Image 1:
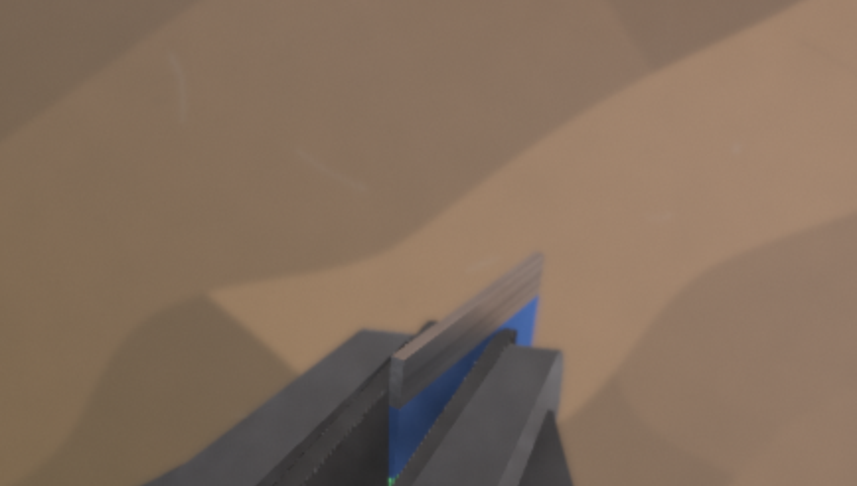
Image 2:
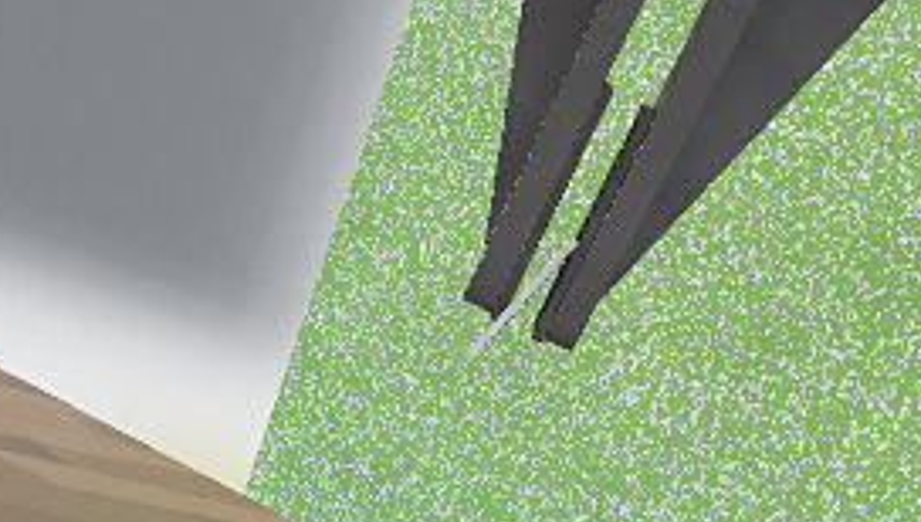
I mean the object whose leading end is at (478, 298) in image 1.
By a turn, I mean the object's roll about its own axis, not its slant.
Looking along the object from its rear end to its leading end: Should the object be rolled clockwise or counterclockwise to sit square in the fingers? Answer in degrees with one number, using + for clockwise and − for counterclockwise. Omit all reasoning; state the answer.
+17
